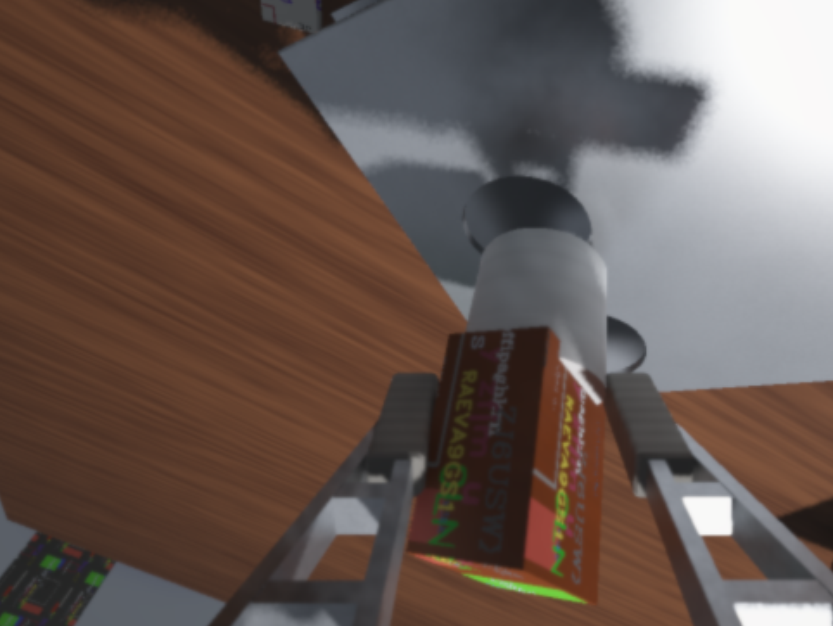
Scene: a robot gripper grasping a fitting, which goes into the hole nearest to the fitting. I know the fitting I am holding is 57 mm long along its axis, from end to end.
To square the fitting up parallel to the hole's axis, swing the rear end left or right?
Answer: left
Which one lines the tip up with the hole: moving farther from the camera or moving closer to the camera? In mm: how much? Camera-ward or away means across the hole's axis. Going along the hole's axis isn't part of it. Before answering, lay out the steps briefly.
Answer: Tip at [543, 264], hole at [525, 228]
Gap along the axis ≈ 4.5 mm
Pushed straight in, it lands at [545, 251]
Its miss has a component of 18.7 px farther from the camera
Scale that way ≈ 3.07 px/mm
Offset = 18.7 / 3.07 = 6.1 mm
Final answer: closer, 6.1 mm
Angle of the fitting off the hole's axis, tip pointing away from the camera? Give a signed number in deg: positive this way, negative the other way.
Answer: -9
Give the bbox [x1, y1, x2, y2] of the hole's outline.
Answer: [462, 176, 591, 273]
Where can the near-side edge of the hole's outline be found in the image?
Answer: [533, 177]
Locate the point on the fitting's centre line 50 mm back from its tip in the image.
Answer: [513, 522]
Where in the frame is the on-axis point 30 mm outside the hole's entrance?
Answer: [503, 337]
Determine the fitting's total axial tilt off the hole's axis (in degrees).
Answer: 10 degrees
